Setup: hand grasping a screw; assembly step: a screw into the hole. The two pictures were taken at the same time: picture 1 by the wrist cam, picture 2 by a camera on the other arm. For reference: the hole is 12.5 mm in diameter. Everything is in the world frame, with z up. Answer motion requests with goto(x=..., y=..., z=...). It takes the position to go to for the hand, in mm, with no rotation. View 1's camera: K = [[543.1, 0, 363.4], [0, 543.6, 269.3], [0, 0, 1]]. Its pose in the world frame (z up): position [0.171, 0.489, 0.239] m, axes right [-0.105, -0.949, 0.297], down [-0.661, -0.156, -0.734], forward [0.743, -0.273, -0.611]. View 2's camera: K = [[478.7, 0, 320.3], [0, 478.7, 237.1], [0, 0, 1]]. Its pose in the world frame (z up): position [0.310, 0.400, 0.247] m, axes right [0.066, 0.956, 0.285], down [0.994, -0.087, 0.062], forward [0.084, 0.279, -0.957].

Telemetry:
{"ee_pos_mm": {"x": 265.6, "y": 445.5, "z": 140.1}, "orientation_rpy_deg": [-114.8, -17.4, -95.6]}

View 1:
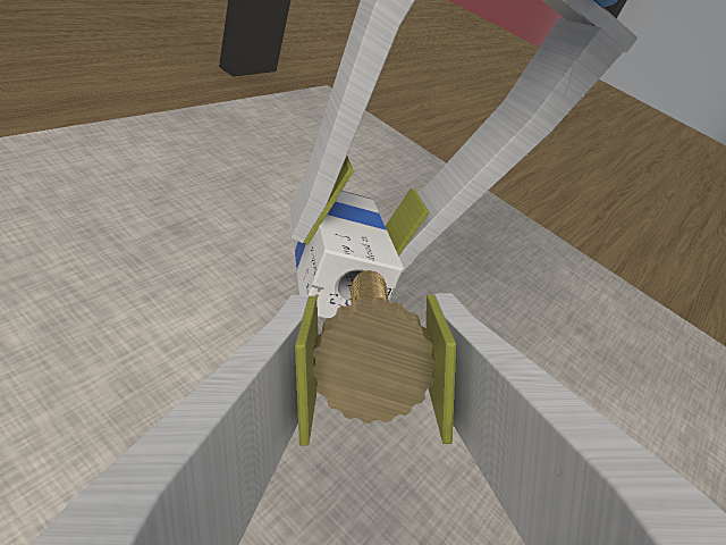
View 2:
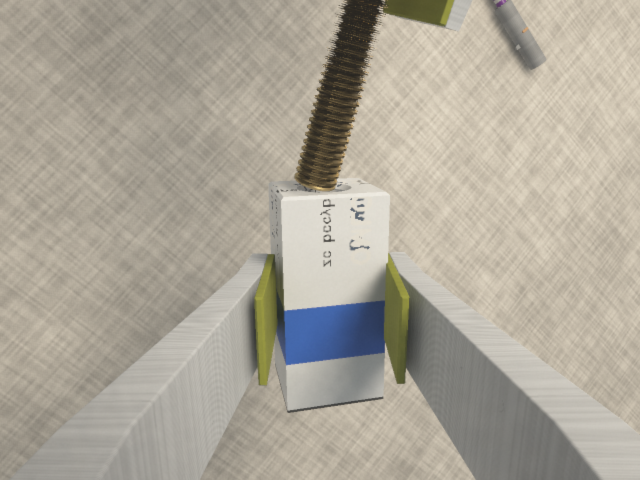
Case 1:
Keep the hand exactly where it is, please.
goto(x=265.6, y=445.5, z=140.1)
